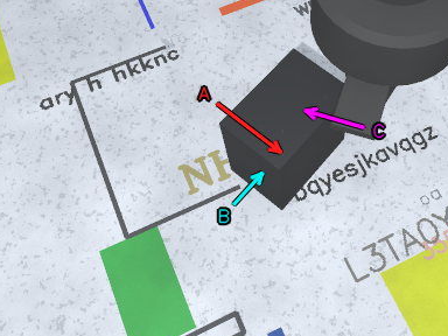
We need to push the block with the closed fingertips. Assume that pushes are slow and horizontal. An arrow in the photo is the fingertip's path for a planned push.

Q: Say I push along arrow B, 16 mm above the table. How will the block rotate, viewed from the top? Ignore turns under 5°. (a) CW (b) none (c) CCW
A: b
